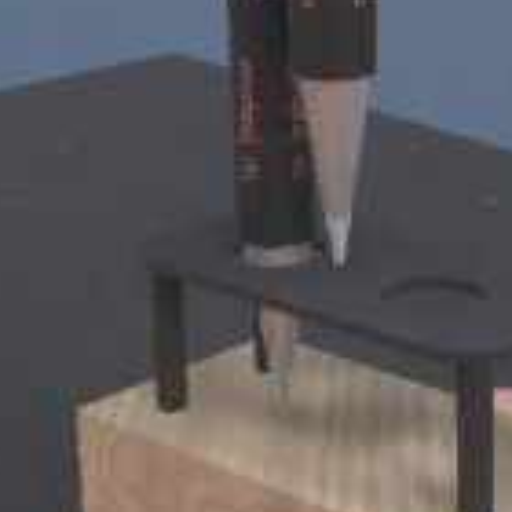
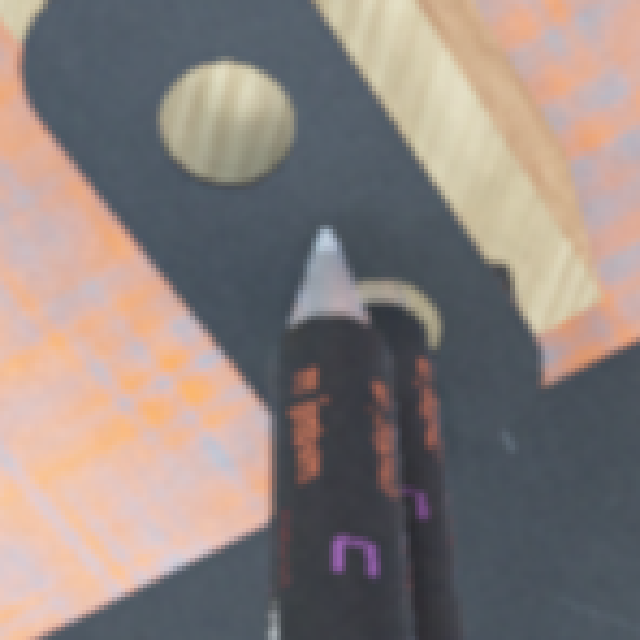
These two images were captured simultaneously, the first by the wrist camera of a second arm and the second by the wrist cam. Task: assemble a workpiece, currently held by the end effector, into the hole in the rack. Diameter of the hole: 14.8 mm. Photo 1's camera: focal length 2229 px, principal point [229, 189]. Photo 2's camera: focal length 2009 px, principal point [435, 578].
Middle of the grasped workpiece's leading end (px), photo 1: [339, 262]
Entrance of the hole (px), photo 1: [433, 295]
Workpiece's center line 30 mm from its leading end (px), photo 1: [334, 62]
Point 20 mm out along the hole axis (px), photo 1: [431, 160]
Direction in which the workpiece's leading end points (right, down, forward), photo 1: [0.04, 0.95, 0.30]
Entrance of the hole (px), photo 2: [227, 127]
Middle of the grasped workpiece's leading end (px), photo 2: [326, 233]
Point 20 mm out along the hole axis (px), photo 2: [223, 210]
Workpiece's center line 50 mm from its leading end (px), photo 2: [335, 483]
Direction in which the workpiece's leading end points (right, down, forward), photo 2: [-0.06, -0.60, 0.80]
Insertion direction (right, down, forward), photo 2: [-0.06, -0.60, 0.80]
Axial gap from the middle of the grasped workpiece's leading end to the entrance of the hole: 2.2 mm
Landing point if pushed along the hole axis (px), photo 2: [325, 224]
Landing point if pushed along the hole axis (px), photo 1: [339, 276]
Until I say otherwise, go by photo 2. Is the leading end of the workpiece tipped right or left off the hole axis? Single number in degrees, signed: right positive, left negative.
0
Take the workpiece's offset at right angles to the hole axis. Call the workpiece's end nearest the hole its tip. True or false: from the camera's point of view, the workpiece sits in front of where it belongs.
False
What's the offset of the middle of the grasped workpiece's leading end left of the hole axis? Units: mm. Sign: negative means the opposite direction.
-11.0
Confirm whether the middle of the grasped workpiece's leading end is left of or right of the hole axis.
Right
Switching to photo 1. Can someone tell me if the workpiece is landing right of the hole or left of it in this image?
It's landing left of it.
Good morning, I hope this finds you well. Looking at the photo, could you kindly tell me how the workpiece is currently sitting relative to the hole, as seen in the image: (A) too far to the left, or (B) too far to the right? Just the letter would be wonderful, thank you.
A
